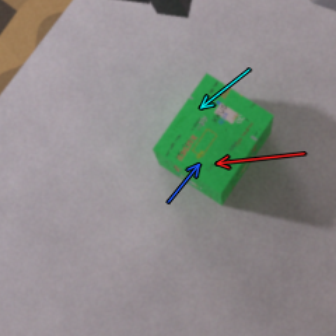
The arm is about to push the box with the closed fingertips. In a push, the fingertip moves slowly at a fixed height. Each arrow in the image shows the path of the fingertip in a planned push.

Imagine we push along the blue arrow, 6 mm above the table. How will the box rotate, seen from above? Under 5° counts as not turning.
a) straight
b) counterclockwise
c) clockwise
a
